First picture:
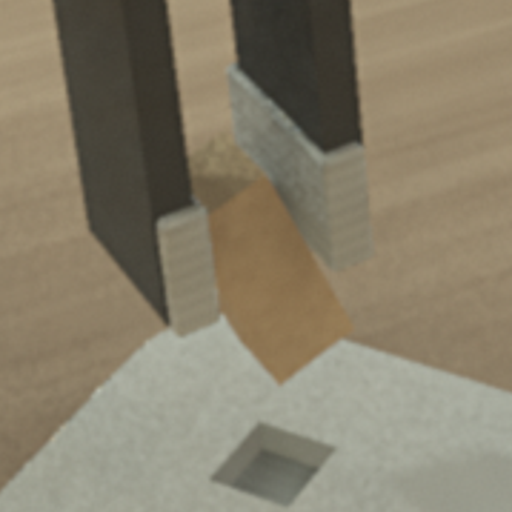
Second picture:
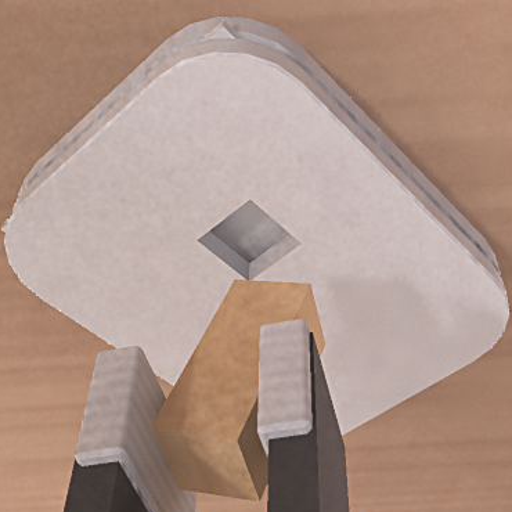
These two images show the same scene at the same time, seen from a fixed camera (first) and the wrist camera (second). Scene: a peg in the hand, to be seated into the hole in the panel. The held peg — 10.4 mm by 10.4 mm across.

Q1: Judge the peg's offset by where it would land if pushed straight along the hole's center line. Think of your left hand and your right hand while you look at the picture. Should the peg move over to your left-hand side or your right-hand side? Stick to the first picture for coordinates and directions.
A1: It should move over to the left-hand side.

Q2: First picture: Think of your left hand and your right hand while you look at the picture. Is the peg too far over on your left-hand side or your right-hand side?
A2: It's too far over on the right-hand side.

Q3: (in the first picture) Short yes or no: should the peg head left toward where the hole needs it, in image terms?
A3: Yes

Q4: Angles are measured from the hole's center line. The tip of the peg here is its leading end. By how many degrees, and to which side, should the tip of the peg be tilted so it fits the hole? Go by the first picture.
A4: 18° to the left

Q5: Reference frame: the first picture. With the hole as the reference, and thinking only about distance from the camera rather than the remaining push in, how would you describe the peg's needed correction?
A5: Closer to the camera

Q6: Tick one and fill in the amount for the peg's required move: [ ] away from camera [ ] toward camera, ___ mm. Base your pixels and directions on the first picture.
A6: Toward camera, 2 mm

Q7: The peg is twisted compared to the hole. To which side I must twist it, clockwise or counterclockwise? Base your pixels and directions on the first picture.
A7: Counterclockwise

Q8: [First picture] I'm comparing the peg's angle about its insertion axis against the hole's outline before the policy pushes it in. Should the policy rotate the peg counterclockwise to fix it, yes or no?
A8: Yes.

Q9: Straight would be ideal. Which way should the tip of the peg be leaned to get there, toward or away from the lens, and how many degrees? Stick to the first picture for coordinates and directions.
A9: Toward the lens, 5°

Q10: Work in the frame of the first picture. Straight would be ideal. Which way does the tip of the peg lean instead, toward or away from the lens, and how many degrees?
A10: Away from the lens, 5°
